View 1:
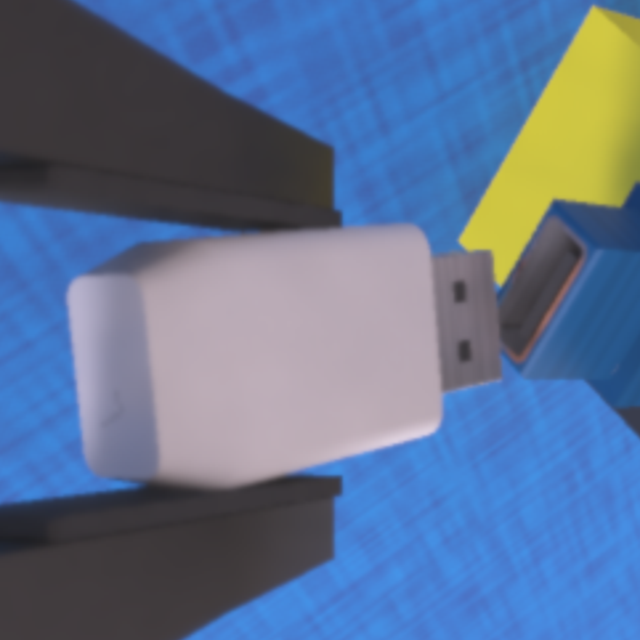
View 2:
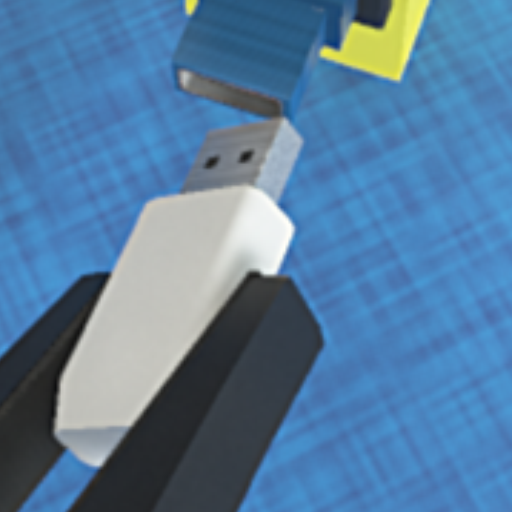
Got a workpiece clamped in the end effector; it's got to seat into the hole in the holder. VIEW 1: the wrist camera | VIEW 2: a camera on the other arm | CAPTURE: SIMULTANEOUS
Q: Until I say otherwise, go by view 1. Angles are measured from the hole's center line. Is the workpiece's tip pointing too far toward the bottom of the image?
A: No
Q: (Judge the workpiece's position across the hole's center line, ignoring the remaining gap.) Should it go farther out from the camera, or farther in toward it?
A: Farther in toward the camera, 3.9 mm.
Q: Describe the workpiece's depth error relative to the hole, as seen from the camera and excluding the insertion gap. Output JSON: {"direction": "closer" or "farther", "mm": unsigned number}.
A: {"direction": "farther", "mm": 3.9}
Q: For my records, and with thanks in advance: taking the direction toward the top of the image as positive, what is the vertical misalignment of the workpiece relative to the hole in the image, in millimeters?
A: -2.6 mm
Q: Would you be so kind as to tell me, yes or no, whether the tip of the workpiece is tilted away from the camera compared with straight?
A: Yes
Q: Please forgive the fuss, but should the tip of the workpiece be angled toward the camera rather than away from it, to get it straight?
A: Yes
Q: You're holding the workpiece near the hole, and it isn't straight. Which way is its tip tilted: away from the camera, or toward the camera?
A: away
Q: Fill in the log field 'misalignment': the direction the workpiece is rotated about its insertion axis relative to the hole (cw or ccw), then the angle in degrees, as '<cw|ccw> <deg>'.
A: ccw 39
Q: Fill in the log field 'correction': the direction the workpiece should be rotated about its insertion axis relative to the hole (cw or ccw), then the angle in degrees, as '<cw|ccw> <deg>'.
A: cw 39
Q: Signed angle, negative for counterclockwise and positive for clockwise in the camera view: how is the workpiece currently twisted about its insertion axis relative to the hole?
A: -39°
